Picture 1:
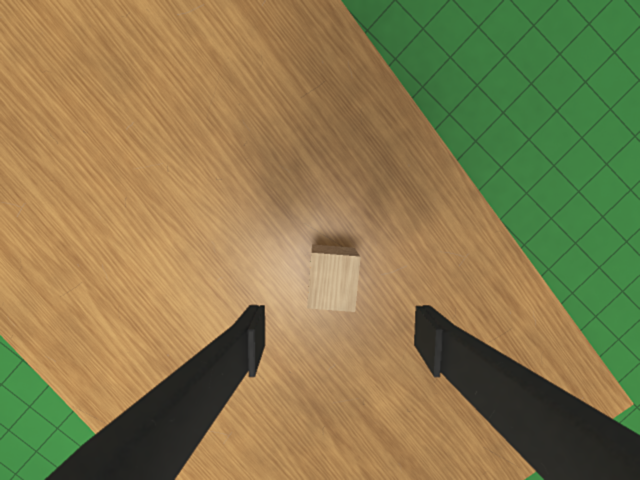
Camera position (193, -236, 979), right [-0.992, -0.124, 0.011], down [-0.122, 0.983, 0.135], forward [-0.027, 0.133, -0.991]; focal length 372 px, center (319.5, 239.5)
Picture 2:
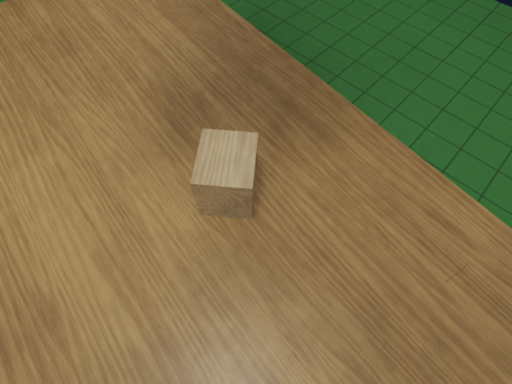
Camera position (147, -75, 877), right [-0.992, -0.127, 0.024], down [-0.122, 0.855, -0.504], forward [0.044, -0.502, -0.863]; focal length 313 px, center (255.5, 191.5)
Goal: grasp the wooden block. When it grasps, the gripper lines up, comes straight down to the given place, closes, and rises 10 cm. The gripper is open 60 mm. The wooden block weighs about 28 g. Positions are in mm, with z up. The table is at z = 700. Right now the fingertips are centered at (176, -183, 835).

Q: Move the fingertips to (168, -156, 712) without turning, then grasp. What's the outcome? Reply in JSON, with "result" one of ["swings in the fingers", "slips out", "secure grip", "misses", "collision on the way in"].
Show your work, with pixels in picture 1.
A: Open fingertips: (295, 301) and (376, 301)
Their height above the table: 12 mm
Way in: clear.
The fingers overlap it by 25 mm from their tips.
Width at the pads: 32 mm
Once gripped, the pads press on it head-on.
Weight: about 28 g
Center of mass: (332, 276), 18 mm horizontally from the middle of where it's gripped
The pads can hold that.
Answer: {"result": "secure grip"}

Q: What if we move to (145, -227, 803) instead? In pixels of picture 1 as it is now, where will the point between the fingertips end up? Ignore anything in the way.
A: (412, 219)

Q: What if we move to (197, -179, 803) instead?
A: (293, 304)

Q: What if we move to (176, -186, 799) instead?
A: (336, 292)

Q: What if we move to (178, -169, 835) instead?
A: (330, 358)

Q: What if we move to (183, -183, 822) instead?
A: (322, 312)

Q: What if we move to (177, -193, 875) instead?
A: (350, 343)

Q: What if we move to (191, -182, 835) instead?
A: (303, 323)

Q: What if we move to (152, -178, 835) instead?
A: (398, 345)
